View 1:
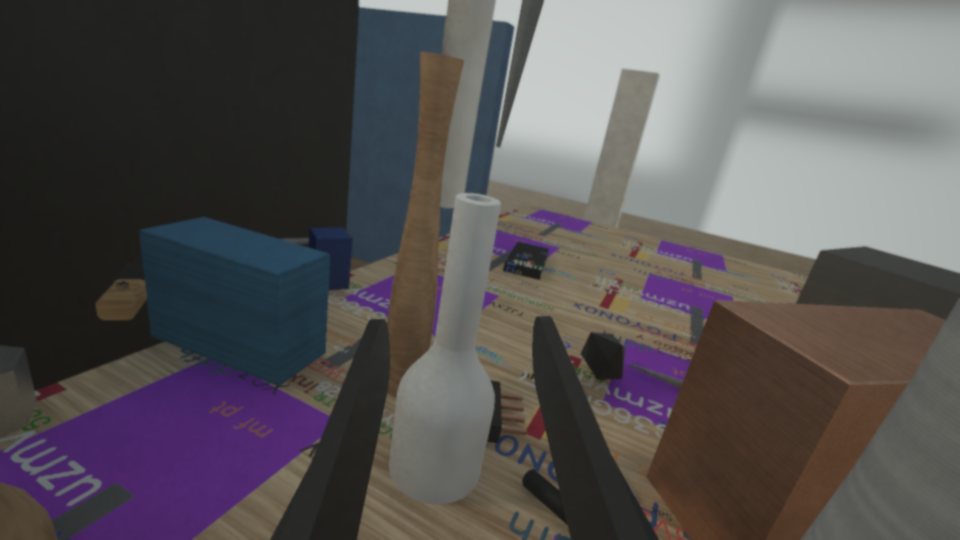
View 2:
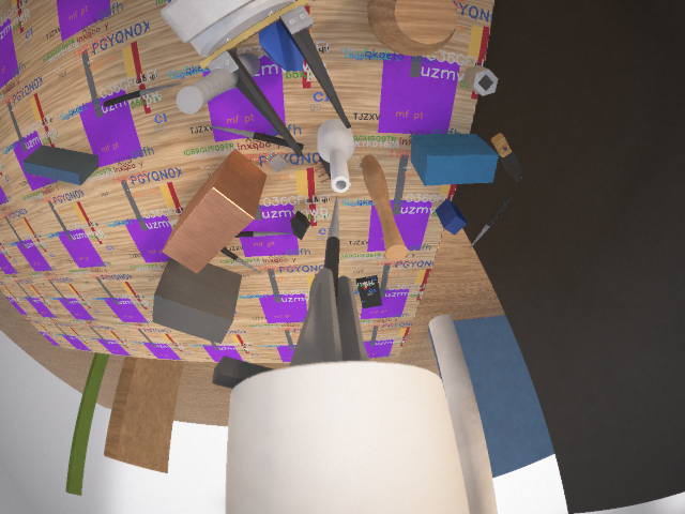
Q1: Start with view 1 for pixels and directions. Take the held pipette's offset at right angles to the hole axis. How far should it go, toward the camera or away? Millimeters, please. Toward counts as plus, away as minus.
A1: -1.6 mm

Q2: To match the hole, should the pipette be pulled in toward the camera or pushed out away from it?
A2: Pushed out

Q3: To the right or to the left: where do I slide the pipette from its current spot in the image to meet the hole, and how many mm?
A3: To the left, 3.2 mm

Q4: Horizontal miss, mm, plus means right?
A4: 3.2 mm

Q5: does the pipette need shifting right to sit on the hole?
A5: no

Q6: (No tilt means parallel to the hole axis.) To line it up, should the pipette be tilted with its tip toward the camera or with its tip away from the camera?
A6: Tilt it 5° with its tip toward the camera.

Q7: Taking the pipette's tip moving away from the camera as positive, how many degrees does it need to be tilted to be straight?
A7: -5°

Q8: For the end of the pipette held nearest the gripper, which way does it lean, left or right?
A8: right

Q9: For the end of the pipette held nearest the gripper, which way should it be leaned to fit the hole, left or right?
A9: left

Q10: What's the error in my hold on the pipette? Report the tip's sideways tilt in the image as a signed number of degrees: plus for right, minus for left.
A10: -4°
